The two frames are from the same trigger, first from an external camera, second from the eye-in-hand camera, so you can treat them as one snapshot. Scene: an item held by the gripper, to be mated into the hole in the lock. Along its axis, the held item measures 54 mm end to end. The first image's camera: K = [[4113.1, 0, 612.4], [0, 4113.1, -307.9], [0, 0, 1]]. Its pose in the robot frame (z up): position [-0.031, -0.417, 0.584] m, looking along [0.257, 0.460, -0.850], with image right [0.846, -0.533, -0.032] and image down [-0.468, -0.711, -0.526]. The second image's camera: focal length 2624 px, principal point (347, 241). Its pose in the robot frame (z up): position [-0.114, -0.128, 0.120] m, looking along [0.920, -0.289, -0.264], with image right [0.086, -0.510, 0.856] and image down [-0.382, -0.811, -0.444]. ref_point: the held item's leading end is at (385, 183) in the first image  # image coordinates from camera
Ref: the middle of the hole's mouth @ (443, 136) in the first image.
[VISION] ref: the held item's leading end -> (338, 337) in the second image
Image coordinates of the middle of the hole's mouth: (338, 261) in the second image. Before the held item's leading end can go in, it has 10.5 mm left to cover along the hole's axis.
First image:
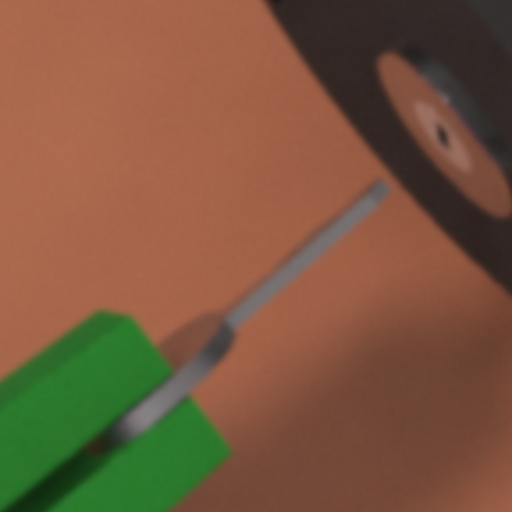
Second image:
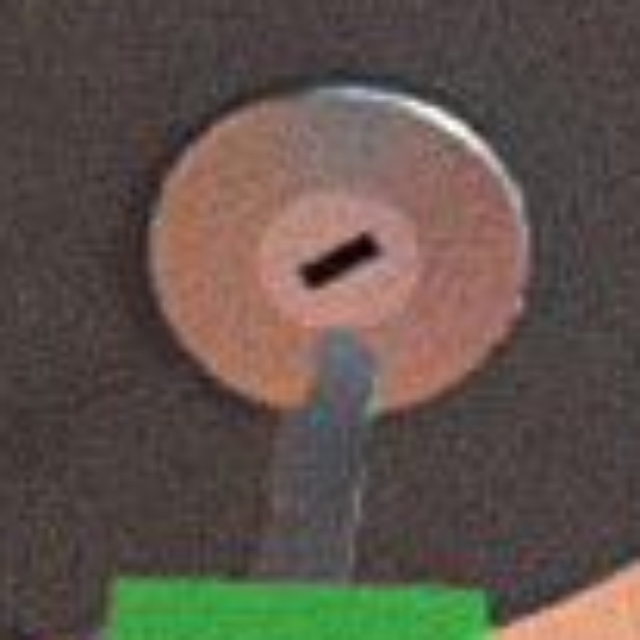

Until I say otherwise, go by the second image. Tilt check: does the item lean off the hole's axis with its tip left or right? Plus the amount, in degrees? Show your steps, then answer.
Tip at (338, 337)
20 mm back along its center line: (307, 517)
If it were straight, that would be at (336, 505)
The difference has a component of 29.2 px left
At about 15.33 px/mm, that's 29.2 / 15.33 = 1.9 mm
Its rear end leans asin(1.9 / 20) = 5° that way, so its tip points right
Final answer: right, 5 degrees
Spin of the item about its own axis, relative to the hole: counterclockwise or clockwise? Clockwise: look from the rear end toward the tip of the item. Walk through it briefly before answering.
Across its tip, its midline runs from (325, 336) to (351, 338)
Matched to the hole, that would run from (327, 342) to (349, 332)
So it's rolled about 33° clockwise
Final answer: clockwise
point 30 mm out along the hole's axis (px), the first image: (275, 271)
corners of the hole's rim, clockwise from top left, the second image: (292, 269), (368, 229), (385, 254), (309, 293)
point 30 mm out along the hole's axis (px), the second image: (336, 500)
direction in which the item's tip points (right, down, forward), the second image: [0.10, -0.55, 0.83]
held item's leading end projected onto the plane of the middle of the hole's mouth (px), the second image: (338, 261)
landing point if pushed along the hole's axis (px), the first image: (443, 136)
